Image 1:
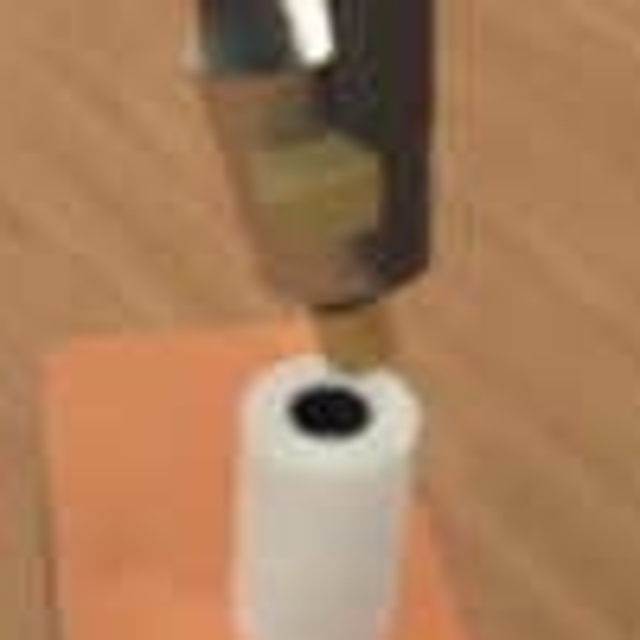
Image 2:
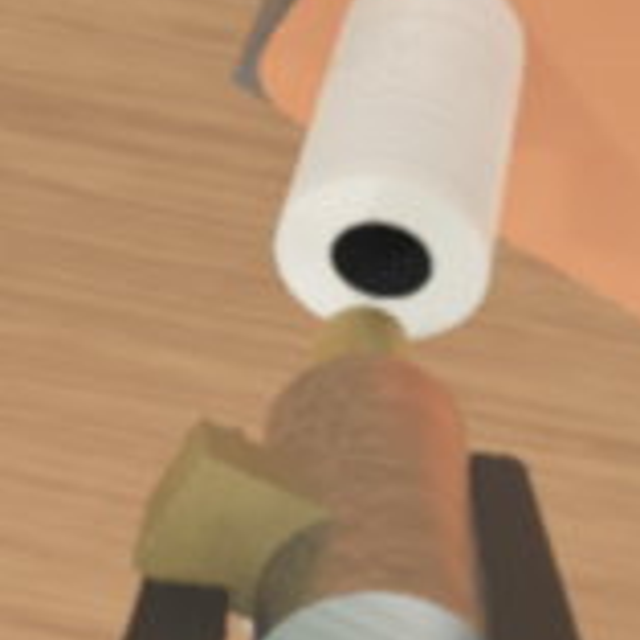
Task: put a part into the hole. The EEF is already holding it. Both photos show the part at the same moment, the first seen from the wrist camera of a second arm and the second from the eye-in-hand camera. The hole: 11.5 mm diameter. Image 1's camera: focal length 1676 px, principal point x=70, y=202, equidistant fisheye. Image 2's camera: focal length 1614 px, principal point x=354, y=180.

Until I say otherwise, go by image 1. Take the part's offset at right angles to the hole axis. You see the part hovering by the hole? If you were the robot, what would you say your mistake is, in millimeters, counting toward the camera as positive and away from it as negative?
-2.6 mm

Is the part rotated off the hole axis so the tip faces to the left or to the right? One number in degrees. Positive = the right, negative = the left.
16.1

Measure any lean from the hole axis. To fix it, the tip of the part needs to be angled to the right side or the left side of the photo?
It needs to be angled to the left side.
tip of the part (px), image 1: x=362, y=353
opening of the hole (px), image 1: x=330, y=412
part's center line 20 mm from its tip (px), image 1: x=327, y=231
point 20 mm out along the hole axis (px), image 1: x=340, y=291
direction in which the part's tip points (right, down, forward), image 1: [0.31, 0.80, 0.51]
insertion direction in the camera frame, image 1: [0.04, 0.82, 0.57]
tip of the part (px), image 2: x=362, y=343
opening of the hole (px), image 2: x=381, y=261
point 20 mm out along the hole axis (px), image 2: x=348, y=399
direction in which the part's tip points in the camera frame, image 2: [-0.01, -0.47, 0.88]
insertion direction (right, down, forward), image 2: [0.17, -0.63, 0.75]
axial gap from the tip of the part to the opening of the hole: 8.2 mm
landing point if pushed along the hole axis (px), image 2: x=375, y=289
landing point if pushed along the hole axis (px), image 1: x=357, y=401
